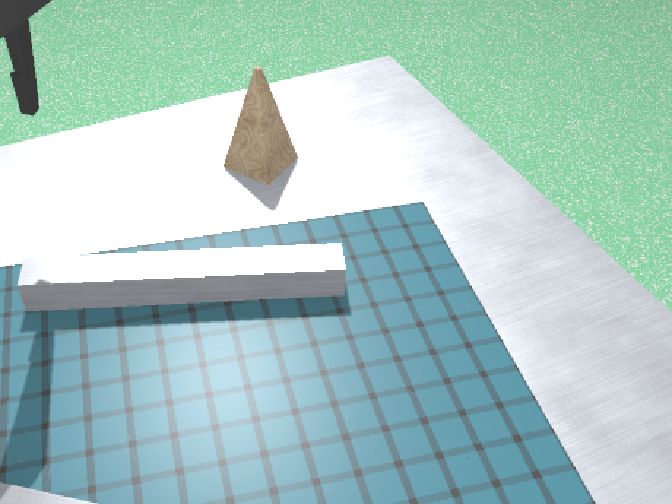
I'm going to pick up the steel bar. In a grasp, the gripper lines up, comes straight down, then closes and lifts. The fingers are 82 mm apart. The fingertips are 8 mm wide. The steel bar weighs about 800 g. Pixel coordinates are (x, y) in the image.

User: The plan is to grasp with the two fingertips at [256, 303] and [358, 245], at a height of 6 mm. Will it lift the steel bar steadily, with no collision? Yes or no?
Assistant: No
